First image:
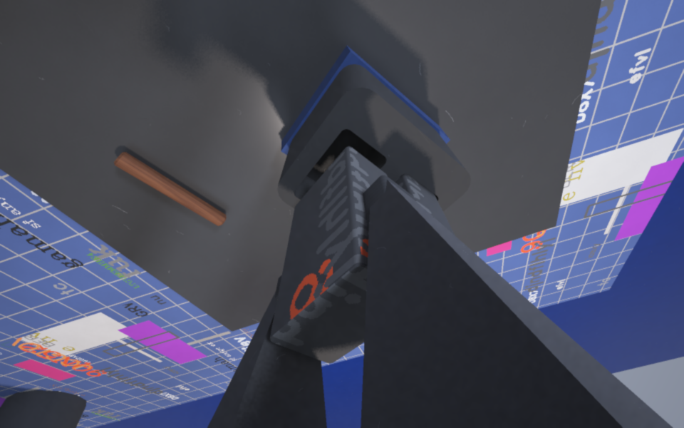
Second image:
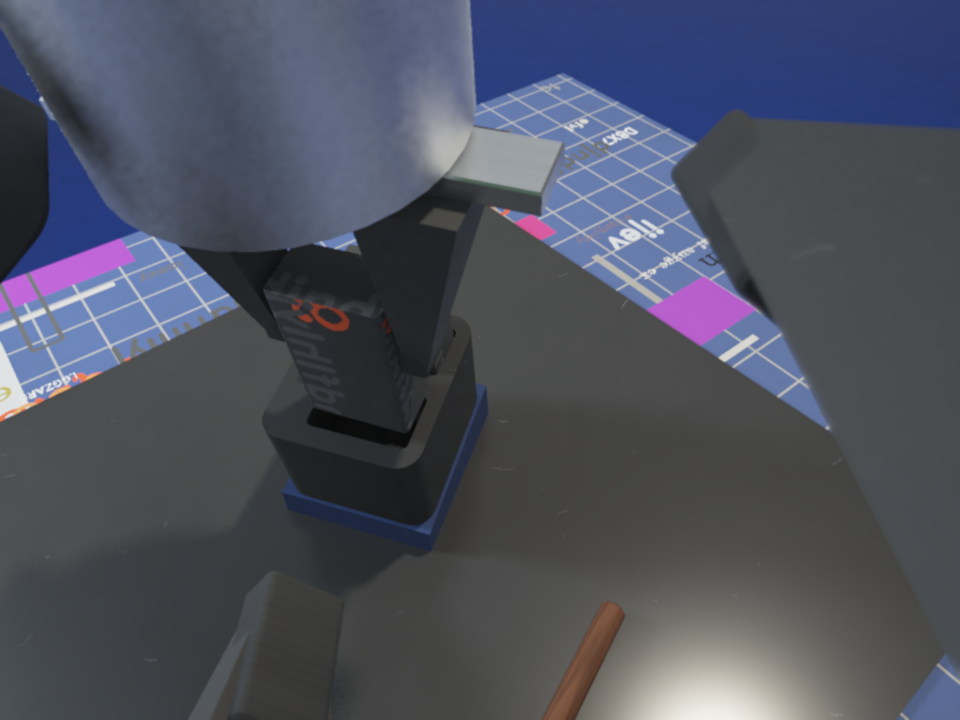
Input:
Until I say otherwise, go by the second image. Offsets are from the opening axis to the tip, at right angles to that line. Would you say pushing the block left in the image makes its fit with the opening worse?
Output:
No
